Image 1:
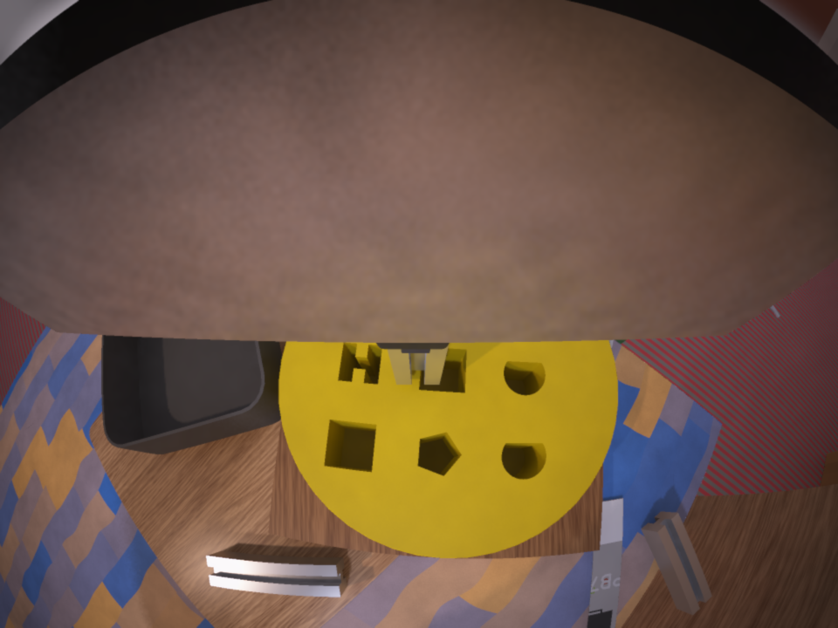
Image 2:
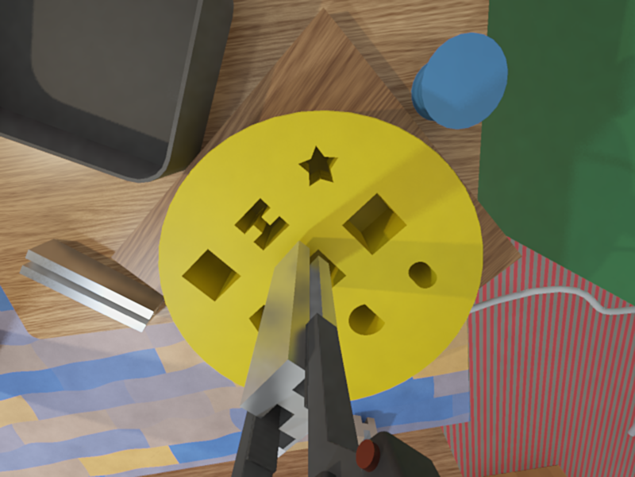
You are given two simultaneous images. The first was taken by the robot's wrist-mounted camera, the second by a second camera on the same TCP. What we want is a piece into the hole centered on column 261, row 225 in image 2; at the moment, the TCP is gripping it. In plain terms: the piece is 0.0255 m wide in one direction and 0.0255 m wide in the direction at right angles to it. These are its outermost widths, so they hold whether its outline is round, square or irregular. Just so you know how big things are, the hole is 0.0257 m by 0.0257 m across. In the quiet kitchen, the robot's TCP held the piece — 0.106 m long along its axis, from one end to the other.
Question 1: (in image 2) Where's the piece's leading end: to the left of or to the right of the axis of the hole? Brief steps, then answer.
Tip at (301, 265), hole at (261, 225)
Gap along the axis ≈ 7.3 mm
Pushed straight in, it lands at (301, 261)
Its miss has a component of 47.2 px to the right
Scale that way ≈ 1.49 px/mm
Offset = 47.2 / 1.49 = 31.7 mm
Answer: right

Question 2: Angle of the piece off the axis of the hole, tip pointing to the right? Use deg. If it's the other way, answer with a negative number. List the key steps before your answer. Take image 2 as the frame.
Tip at (301, 265)
50 mm back along its center line: (299, 307)
If it were straight, that would be at (299, 307)
The difference has a component of 0.0 px to the left
At about 1.95 px/mm, that's 0.0 / 1.95 = 0.0 mm
Its tail end leans asin(0.0 / 50) = 0° that way
Answer: 0

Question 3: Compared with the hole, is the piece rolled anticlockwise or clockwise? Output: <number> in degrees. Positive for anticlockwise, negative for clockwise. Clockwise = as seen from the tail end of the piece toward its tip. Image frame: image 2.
4

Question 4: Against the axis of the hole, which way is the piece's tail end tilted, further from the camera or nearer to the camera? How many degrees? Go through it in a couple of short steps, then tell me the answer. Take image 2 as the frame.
Tip at (301, 265)
50 mm back along its center line: (299, 307)
If it were straight, that would be at (299, 307)
The difference has a component of 0.0 px further from the camera
At about 1.7 px/mm, that's 0.0 / 1.7 = 0.0 mm
Its tail end leans asin(0.0 / 50) = 0° that way
Answer: 0 deg

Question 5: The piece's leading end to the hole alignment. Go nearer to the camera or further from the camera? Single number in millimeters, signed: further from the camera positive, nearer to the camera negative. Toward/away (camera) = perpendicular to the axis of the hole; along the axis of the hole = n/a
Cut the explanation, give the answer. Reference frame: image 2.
-18.7
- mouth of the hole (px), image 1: (360, 362)
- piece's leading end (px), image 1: (417, 364)
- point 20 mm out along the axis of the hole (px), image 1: (355, 353)
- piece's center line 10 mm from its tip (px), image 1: (417, 359)
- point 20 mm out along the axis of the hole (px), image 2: (256, 235)
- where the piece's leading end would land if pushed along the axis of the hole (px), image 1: (417, 367)
